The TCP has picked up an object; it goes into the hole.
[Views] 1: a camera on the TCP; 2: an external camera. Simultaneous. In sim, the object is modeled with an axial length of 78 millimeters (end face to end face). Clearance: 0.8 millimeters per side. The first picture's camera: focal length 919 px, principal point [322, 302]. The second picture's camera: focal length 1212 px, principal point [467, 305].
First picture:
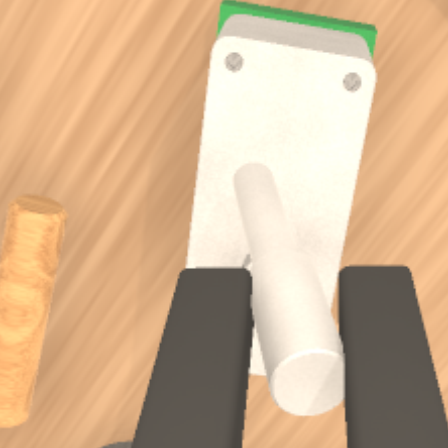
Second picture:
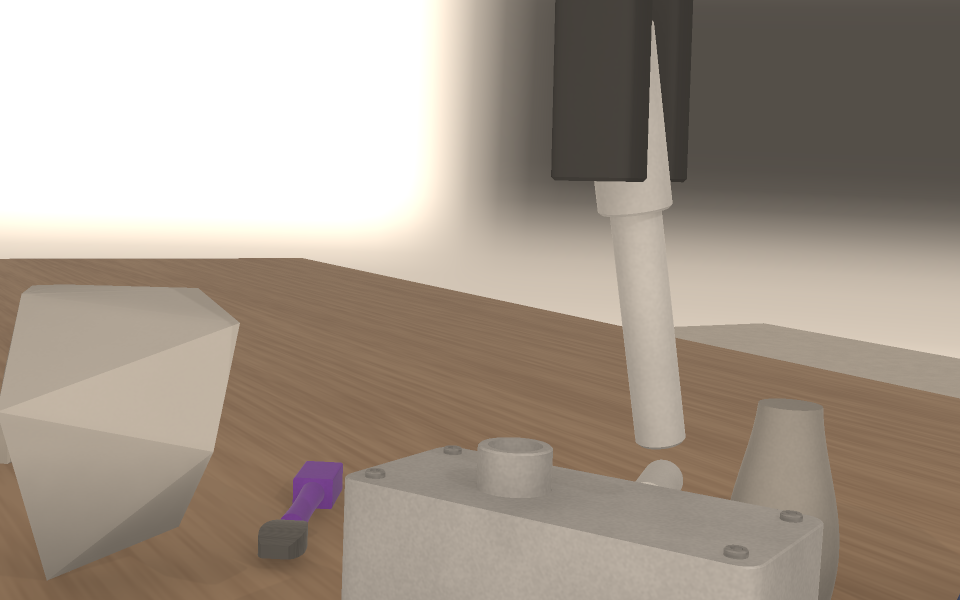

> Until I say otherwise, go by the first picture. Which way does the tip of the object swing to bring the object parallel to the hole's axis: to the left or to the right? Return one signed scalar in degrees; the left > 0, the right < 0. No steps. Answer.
-11

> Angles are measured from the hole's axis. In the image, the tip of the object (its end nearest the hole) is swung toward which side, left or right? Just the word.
left

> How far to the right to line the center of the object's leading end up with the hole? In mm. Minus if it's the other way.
7.1

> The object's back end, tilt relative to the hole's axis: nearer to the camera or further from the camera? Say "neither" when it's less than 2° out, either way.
further

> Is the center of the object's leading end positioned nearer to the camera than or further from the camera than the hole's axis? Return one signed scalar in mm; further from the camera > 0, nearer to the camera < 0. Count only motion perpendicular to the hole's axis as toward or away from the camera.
-27.4

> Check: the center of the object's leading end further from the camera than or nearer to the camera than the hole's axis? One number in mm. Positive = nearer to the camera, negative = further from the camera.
27.4
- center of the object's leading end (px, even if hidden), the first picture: [252, 180]
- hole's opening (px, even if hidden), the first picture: [270, 284]
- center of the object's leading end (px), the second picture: [660, 441]
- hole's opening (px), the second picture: [515, 445]
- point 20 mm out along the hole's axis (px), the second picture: [520, 344]
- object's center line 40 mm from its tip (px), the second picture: [638, 234]
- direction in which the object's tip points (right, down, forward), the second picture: [0.14, 0.97, 0.22]
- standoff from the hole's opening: 3.7 mm
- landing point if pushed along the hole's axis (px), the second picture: [659, 461]
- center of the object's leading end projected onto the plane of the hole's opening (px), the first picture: [253, 175]

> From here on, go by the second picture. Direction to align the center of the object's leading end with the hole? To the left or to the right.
left

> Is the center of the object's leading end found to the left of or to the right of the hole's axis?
right

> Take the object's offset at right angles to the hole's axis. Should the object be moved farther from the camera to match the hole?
Yes

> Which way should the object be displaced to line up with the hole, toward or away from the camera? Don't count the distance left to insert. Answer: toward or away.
away
